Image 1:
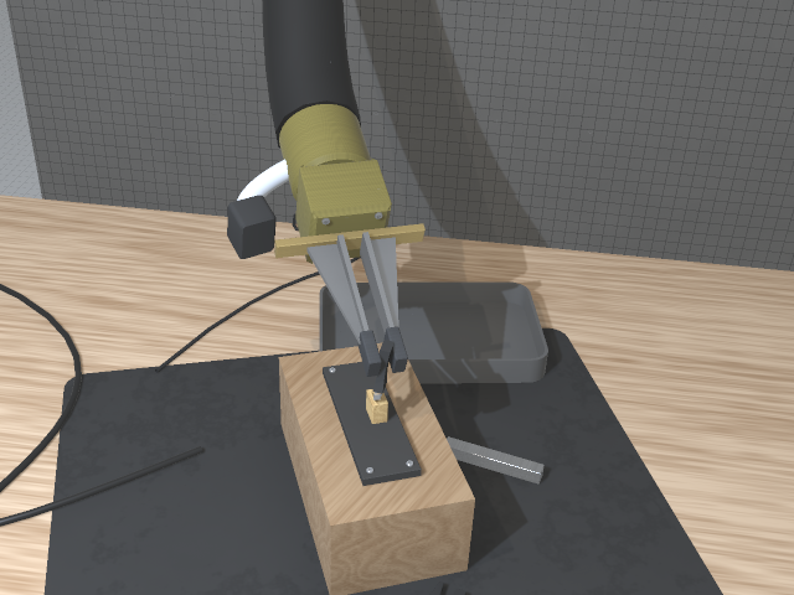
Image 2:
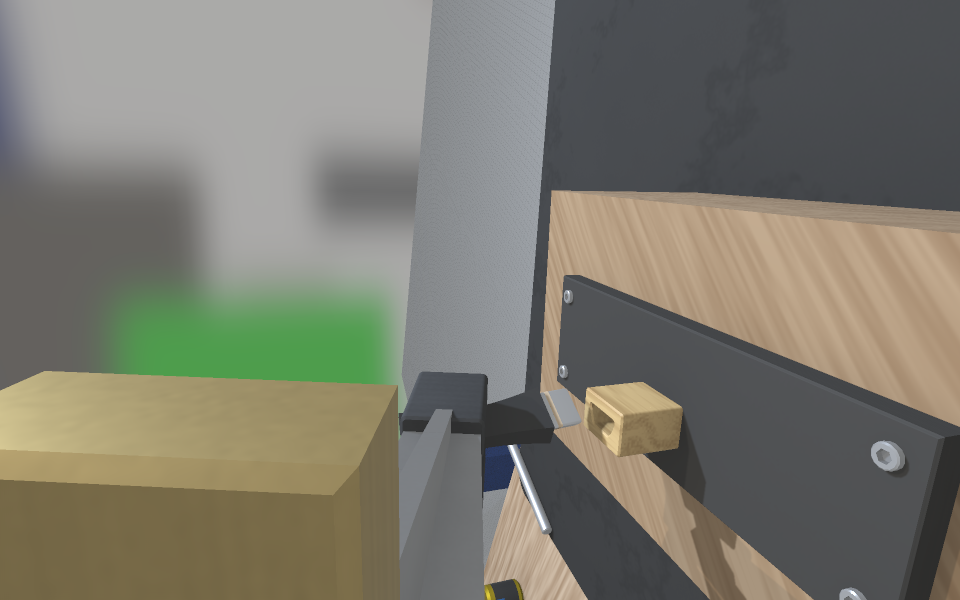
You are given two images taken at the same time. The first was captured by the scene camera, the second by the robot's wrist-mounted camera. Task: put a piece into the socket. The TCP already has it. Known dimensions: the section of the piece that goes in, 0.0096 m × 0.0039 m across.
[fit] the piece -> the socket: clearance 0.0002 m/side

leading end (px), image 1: (378, 396)
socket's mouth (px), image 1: (377, 396)
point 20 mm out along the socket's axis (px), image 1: (378, 370)
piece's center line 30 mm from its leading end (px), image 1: (385, 357)
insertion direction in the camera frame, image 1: [-0.04, 0.83, 0.56]
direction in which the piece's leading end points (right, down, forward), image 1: [-0.15, 0.81, 0.56]
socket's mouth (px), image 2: (601, 421)
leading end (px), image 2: (572, 409)
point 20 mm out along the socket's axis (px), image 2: (517, 431)
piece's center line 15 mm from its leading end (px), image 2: (510, 421)
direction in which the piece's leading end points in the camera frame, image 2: [0.96, -0.14, 0.23]
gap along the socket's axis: 4.4 mm
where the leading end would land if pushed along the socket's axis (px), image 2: (589, 407)
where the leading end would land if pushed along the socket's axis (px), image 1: (377, 401)
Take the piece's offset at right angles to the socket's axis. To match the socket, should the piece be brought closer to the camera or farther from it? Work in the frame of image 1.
Farther
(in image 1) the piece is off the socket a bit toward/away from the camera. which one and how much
toward, 5.3 mm
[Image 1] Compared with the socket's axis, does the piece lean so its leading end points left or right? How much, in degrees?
left, 6.4°
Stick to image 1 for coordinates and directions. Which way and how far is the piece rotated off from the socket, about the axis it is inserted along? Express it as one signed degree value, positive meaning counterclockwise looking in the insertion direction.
-28.9°
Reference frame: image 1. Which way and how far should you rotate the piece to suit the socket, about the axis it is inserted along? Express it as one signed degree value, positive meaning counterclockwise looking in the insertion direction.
+28.9°
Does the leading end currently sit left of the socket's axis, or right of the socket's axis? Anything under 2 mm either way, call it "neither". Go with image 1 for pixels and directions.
neither
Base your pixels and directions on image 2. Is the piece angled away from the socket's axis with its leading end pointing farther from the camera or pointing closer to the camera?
closer
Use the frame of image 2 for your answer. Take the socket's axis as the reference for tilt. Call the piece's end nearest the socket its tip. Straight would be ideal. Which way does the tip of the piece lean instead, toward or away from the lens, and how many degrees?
Toward the lens, 5.0°
